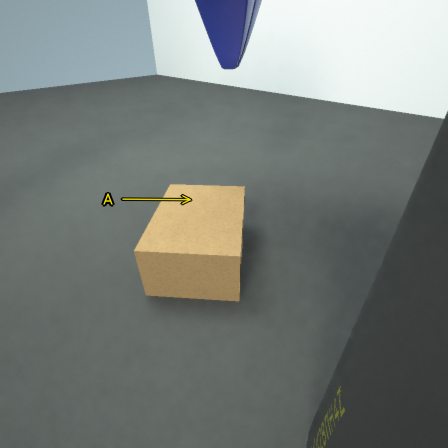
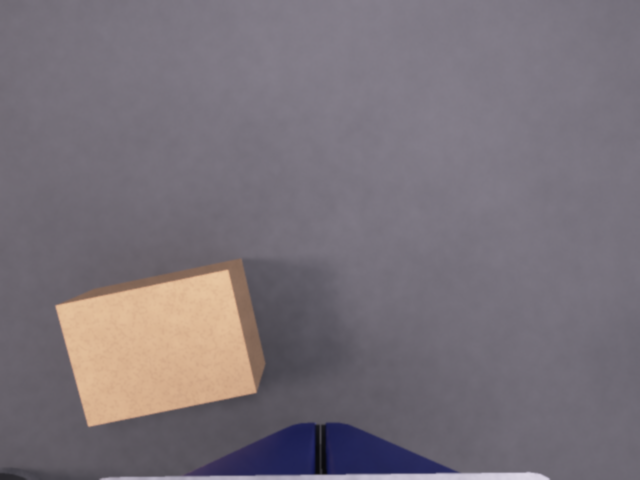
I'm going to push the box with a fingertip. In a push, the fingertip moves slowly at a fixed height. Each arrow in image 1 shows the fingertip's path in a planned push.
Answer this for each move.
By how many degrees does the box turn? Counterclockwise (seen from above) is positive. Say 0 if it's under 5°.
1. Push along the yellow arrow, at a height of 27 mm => -23
